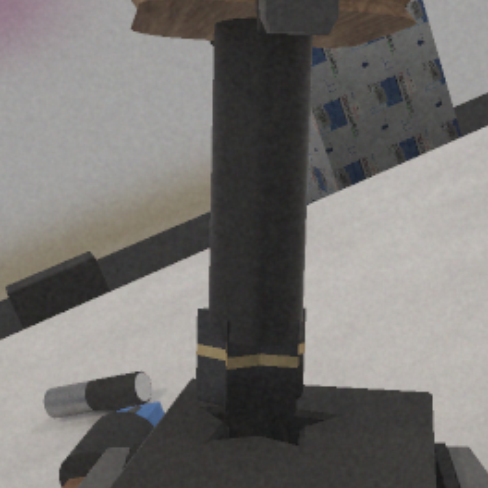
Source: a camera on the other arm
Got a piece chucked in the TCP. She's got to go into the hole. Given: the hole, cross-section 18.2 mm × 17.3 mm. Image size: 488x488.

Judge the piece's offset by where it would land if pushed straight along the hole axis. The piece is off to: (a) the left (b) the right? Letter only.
a
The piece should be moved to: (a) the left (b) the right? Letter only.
b
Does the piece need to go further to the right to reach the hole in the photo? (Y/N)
Y
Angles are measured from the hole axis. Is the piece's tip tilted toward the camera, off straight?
Yes.
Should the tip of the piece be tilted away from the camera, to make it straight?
Yes
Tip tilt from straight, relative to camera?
4° toward the camera.
